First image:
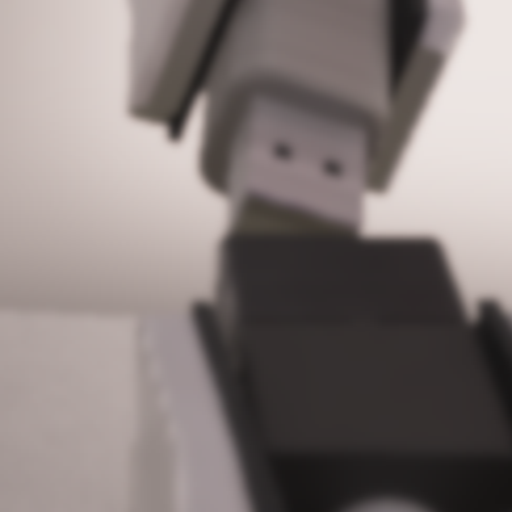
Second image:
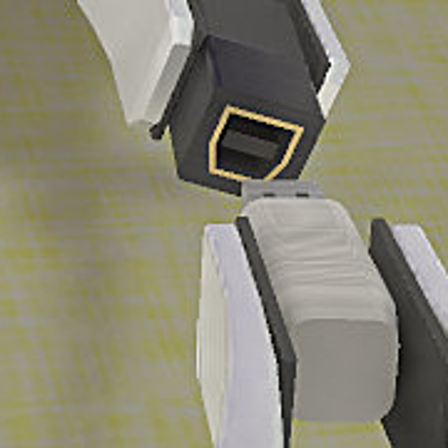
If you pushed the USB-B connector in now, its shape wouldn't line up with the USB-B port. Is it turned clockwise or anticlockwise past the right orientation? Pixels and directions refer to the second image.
It's turned anticlockwise past it.
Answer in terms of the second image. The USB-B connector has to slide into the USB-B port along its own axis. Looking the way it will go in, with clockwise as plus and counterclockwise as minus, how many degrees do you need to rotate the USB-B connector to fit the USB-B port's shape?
+18°
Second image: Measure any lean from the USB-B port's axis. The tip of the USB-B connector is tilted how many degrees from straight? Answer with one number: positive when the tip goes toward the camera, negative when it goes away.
-14°
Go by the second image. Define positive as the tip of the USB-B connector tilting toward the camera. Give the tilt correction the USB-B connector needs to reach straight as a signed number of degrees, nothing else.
14
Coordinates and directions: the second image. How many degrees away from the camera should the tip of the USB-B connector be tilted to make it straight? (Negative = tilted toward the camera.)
-14°
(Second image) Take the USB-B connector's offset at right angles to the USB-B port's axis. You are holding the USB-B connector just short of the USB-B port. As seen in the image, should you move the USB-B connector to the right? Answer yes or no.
No
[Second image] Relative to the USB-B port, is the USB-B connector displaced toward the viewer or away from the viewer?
Away from the viewer
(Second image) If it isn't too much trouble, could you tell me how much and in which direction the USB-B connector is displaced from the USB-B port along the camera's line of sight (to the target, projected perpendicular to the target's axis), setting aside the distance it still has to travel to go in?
1 mm away from the camera
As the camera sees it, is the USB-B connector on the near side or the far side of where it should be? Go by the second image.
the far side
